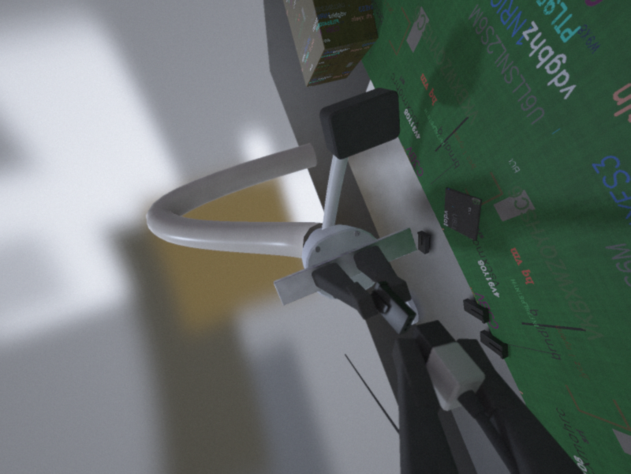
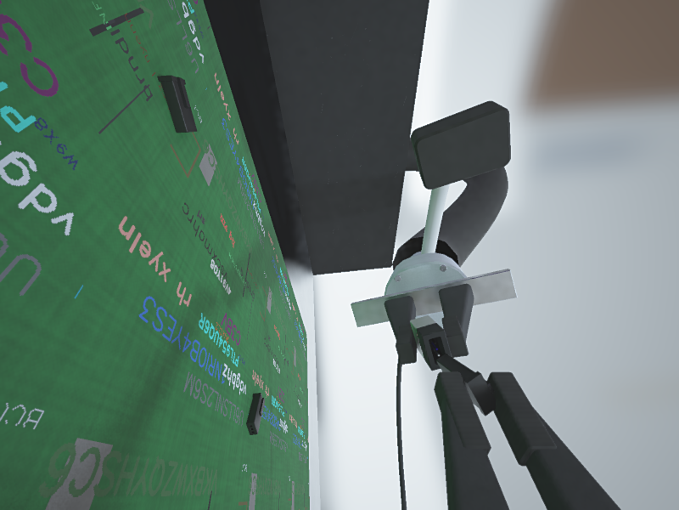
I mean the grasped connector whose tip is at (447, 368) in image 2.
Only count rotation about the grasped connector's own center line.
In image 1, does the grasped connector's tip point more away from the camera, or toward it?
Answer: toward
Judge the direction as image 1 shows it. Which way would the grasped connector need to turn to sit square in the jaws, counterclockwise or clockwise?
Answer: counterclockwise
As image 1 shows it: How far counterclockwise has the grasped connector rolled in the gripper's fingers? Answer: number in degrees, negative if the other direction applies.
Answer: -30
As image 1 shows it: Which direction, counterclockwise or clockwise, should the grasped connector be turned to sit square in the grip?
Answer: counterclockwise
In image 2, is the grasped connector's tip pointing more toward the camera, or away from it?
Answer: away
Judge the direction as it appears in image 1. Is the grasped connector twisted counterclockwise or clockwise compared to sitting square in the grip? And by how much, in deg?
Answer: clockwise, 30°
